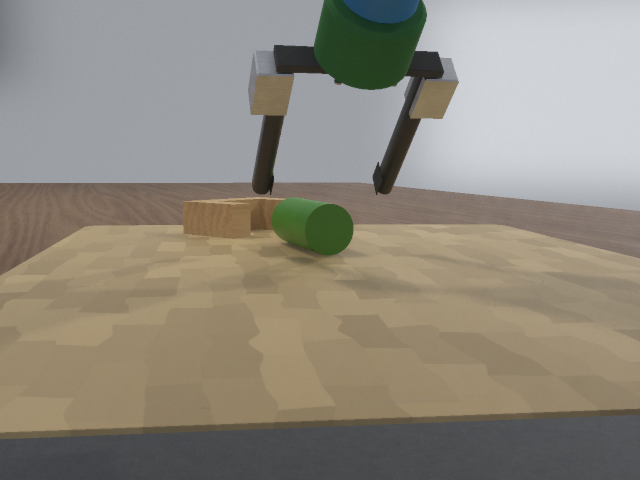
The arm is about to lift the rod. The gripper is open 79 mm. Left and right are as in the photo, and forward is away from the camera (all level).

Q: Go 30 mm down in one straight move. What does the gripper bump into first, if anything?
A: Nothing
